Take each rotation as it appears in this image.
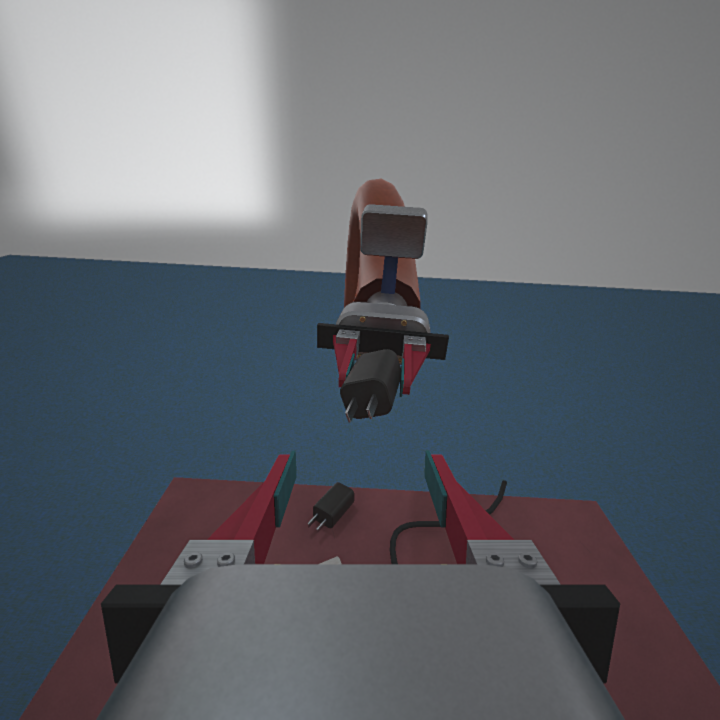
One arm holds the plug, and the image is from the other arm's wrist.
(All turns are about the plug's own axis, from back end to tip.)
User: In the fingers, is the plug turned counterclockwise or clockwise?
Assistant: counterclockwise
